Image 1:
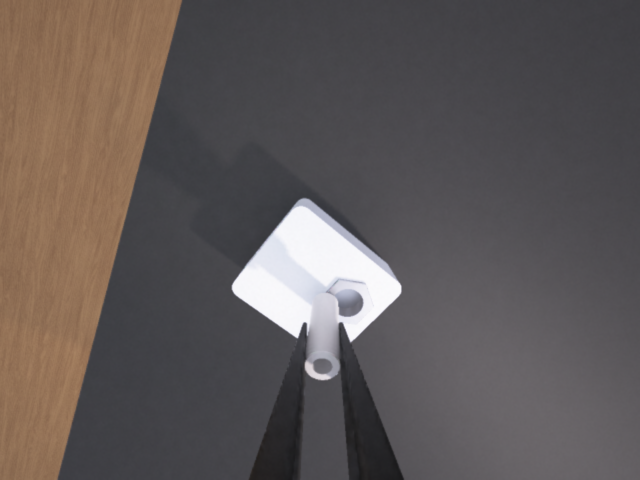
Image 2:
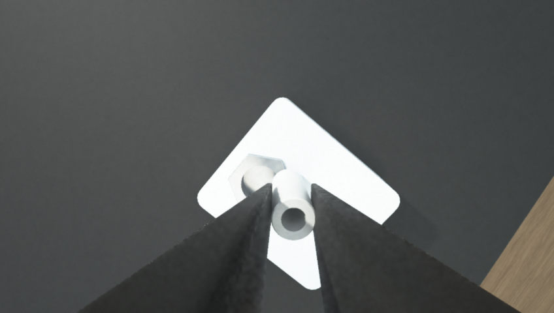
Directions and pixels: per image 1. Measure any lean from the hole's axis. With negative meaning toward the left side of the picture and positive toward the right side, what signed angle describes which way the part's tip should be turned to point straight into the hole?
-2°
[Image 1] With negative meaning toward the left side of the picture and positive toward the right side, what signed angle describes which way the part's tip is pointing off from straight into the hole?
+2°
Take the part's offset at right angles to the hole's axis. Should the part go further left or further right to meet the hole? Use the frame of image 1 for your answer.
right
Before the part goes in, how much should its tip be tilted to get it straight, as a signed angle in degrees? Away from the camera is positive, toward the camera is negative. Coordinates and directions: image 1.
+2°
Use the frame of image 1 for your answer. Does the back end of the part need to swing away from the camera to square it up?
No
